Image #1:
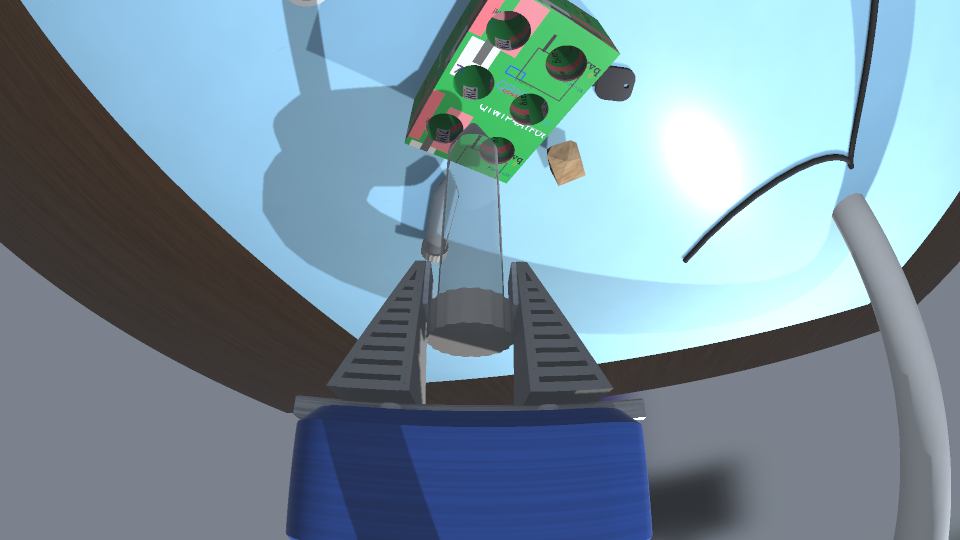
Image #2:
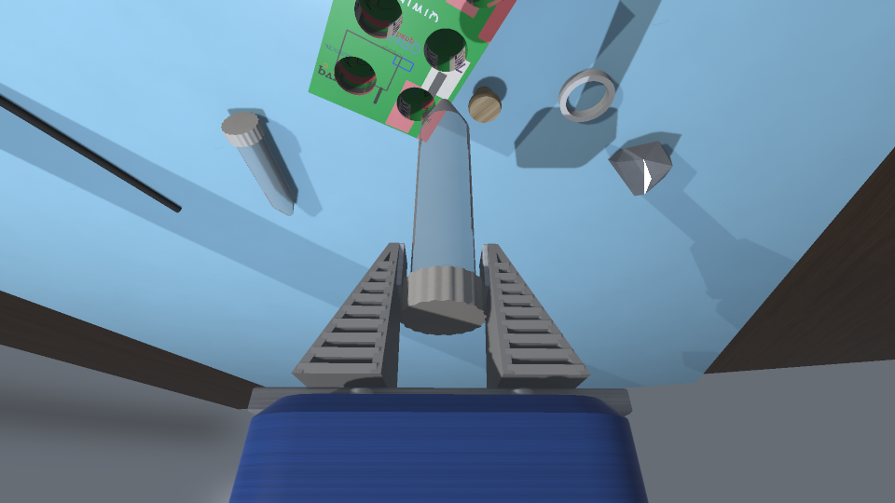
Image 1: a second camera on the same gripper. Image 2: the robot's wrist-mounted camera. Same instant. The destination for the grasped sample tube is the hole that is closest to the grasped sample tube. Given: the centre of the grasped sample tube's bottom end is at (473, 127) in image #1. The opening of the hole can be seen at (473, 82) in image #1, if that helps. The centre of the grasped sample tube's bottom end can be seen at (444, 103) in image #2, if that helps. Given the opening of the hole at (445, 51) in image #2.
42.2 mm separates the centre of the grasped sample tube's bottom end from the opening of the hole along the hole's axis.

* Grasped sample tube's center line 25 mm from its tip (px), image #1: (472, 163)
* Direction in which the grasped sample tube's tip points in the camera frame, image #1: [0.00, -0.83, 0.55]
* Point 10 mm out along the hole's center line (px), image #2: (445, 62)
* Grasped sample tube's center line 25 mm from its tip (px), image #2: (444, 142)
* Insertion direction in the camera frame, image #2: [0.00, -0.83, 0.55]
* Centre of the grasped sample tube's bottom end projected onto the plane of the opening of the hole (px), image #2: (445, 51)
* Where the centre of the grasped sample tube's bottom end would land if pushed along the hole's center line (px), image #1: (473, 82)
